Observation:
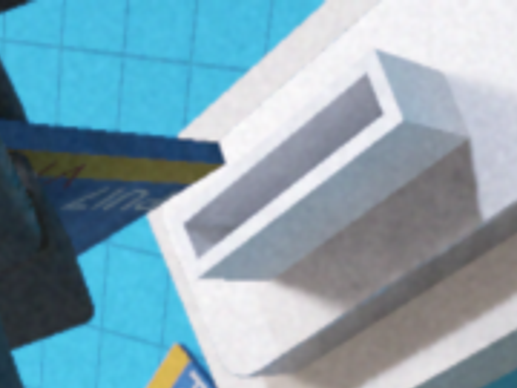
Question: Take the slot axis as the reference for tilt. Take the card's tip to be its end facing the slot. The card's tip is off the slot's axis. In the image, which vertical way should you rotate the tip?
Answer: Down
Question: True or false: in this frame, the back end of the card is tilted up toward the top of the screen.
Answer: False
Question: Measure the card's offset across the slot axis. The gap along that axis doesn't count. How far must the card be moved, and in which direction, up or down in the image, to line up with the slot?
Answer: 4.9 mm up
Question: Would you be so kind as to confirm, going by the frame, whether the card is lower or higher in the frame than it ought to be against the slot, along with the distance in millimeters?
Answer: Lower, 4.9 mm
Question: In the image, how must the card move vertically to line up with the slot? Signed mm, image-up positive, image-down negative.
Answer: +4.9 mm
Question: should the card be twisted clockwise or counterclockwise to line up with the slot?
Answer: counterclockwise
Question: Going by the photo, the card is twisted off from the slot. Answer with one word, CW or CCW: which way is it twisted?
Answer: CW
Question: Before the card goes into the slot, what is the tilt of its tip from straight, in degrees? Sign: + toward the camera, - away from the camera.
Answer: -2°
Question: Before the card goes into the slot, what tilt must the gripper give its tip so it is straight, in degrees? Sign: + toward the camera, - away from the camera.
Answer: +2°
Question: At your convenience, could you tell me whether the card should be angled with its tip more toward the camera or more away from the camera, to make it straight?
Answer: Toward
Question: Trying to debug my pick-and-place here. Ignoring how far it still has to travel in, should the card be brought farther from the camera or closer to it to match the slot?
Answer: Closer
